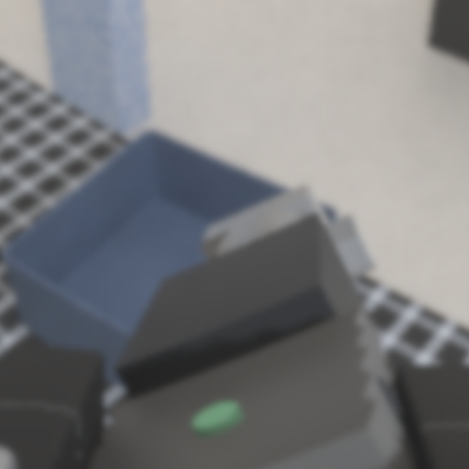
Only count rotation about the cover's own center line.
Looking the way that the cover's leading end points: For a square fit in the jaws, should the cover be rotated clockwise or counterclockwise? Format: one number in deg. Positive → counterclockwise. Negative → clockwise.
-28
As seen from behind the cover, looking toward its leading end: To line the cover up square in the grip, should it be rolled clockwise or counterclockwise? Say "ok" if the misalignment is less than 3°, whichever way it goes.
Clockwise
